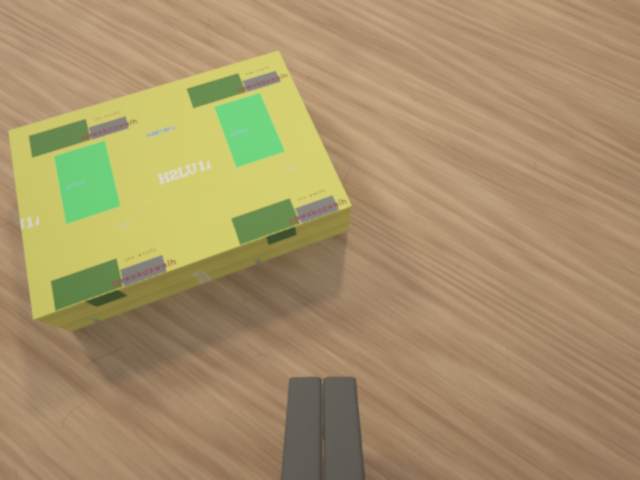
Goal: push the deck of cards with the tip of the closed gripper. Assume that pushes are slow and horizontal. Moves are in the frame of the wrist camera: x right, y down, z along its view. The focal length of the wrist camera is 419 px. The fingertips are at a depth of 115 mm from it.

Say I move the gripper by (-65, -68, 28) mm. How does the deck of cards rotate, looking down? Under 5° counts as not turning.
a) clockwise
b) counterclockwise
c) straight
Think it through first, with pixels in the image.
The push goes from (322, 396) to (132, 167).
In the image, it goes mostly up.
The center of mass is at (182, 181). Projected to the push's height, it's at (177, 174).
The push's line passes left of the center of mass.
Pushing up, left of the center of mass, turns it clockwise.
Answer: a
